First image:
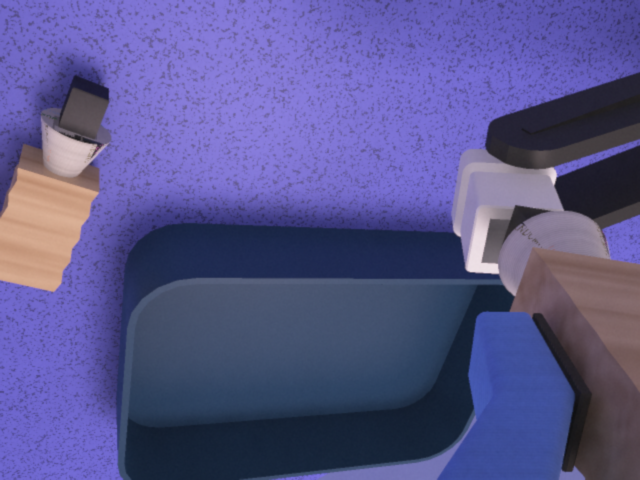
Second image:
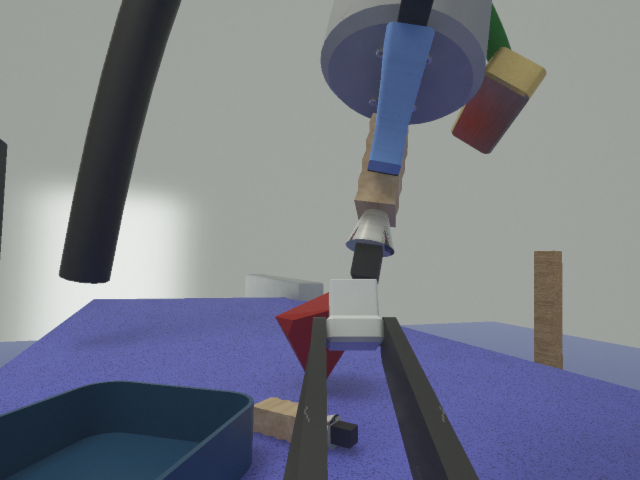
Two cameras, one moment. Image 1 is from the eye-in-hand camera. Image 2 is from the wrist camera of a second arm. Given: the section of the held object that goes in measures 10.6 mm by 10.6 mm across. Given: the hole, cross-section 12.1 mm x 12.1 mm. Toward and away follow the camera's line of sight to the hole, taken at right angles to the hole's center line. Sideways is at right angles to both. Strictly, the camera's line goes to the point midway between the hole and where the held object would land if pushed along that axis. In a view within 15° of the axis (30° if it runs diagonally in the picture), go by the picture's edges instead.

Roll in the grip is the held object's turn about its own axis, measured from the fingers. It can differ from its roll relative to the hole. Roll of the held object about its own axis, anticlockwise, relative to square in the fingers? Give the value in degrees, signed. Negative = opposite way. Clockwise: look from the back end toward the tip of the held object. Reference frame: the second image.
-9.1
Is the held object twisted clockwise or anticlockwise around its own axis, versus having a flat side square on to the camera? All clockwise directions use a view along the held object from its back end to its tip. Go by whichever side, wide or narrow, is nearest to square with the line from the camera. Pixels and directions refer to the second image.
Clockwise
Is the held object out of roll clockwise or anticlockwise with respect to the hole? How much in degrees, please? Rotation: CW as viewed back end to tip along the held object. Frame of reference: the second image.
Clockwise, 9.1°
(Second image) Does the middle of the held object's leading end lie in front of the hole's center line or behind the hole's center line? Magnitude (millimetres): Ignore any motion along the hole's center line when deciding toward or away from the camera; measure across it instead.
In front, 2 mm
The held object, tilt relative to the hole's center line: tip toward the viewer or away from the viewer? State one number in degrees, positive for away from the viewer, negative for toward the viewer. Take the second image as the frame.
4.7
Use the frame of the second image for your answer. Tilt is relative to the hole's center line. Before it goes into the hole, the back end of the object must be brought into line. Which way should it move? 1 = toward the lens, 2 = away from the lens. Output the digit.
2
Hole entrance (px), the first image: (513, 243)
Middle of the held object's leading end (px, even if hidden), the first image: (531, 230)
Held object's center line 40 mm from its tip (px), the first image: (614, 339)
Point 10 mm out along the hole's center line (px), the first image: (521, 272)
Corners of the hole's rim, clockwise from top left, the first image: (490, 218), (547, 221), (535, 266), (481, 262)
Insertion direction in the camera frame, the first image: [0.09, -0.59, 0.80]
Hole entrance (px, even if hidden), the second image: (352, 286)
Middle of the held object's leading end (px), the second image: (364, 279)
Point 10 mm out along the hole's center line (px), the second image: (351, 262)
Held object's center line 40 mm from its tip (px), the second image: (380, 190)
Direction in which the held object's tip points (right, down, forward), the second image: [-0.20, 0.93, -0.31]
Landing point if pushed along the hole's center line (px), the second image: (364, 284)
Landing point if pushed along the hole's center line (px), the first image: (529, 225)
